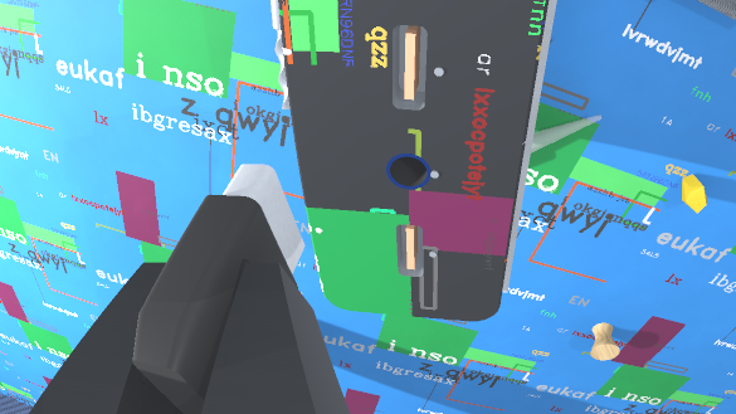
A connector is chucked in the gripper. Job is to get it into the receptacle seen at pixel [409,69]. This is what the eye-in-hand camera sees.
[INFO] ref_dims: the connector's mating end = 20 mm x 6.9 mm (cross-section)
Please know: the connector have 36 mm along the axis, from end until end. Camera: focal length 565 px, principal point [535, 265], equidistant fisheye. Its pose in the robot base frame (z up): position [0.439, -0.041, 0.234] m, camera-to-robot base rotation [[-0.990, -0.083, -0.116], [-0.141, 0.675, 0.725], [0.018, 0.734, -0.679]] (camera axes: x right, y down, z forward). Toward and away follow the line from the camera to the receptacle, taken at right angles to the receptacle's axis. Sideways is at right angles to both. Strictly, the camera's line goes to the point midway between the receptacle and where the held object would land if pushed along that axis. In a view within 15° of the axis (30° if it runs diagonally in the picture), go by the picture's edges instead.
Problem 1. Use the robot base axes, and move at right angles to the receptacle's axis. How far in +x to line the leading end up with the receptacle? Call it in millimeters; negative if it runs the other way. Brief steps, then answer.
Move right ≈ 13.6 mm, along [-0.92, 0.39, 0.00]
Move away from the camera ≈ -12.8 mm, along [0.39, 0.92, 0.00]
x: 13.6 × -0.92 + -12.8 × 0.39 = -17.5 mm
Answer: -17.5
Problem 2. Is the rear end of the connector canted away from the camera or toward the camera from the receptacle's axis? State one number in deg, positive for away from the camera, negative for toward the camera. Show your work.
Leading end at [273, 208]
30 mm back along its center line: [200, 361]
If it were straight, that would be at [214, 356]
The difference has a component of 10.6 px away from the camera
At about 3.34 px/mm, that's 10.6 / 3.34 = 3.2 mm
Its rear end leans asin(3.2 / 30) = 6° that way, so its leading end points toward the camera
Answer: +6
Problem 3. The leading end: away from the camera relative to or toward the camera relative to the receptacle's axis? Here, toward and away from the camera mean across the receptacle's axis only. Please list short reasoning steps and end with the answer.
Leading end at [273, 208], receptacle at [409, 69]
Gap along the axis ≈ 39.0 mm
Pushed straight in, it lands at [331, 90]
Its miss has a component of 50.5 px away from the camera
Scale that way ≈ 3.96 px/mm
Offset = 50.5 / 3.96 = 12.8 mm
Answer: away
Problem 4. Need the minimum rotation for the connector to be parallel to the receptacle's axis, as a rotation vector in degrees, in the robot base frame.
[4, -6, 0]
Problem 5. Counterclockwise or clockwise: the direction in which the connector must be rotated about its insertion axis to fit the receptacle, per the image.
clockwise
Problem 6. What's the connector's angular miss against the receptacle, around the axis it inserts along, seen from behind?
7 degrees counterclockwise
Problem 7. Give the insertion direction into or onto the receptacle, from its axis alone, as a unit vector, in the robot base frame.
[0.00, 0.00, -1.00]
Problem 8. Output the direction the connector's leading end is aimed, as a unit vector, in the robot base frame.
[-0.10, -0.07, -0.99]
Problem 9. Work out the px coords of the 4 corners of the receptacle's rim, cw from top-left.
[392, 24], [427, 26], [424, 110], [392, 108]
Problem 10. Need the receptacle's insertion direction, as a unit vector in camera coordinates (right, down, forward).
[-0.02, -0.73, 0.68]
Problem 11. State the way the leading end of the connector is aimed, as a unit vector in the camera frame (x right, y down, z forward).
[0.09, -0.77, 0.63]
